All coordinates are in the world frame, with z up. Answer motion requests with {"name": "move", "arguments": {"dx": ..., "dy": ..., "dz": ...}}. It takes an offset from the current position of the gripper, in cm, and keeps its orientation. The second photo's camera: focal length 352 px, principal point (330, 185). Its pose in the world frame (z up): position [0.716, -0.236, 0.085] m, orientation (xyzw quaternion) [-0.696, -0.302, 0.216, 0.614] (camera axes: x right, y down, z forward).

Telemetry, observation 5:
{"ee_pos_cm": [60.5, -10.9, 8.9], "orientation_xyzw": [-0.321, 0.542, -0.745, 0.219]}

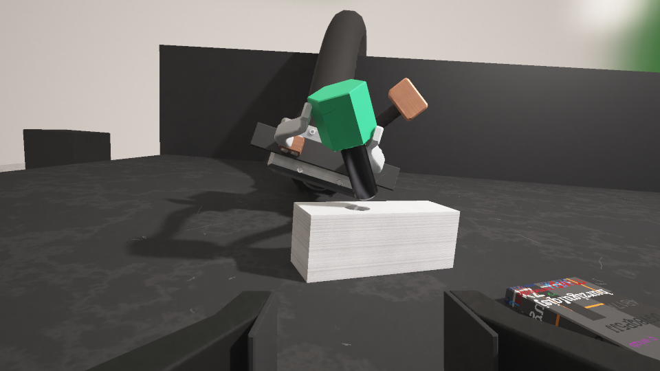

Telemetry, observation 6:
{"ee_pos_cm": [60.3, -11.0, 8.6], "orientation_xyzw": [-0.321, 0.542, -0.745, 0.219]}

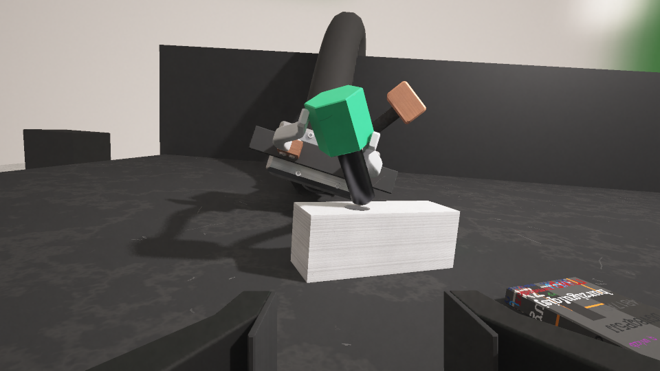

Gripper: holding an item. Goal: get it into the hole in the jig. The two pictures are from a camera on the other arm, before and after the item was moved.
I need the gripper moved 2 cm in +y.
{"name": "move", "arguments": {"dx": 0.0, "dy": 2.0, "dz": 0.0}}
